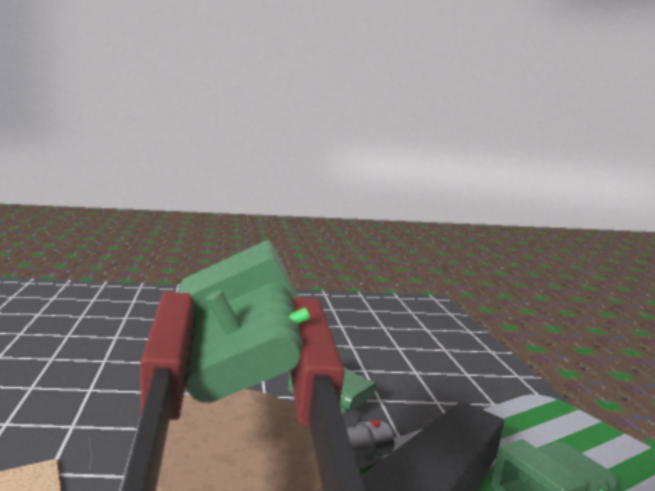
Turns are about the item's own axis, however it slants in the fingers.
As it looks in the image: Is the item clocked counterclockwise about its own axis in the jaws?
yes

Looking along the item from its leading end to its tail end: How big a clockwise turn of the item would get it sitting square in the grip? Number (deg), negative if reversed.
-29.3
